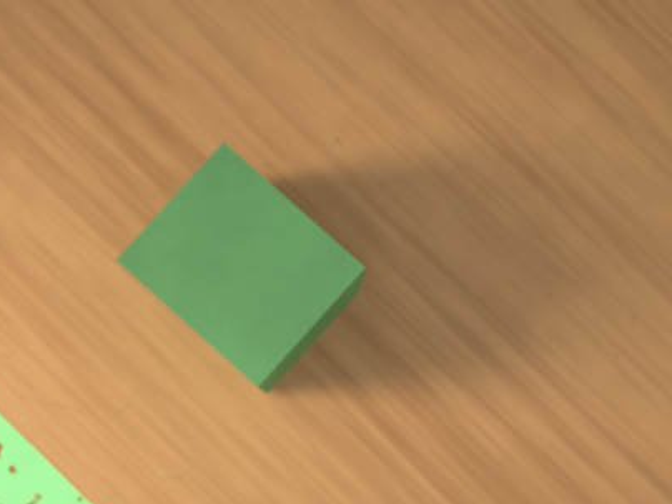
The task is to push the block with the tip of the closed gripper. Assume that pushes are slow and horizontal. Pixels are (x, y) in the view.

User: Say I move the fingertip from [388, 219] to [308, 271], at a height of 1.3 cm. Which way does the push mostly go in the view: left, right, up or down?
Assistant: left

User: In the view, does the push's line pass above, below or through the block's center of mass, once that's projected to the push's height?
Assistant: Below it

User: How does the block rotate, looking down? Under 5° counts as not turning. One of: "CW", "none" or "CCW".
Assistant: CW
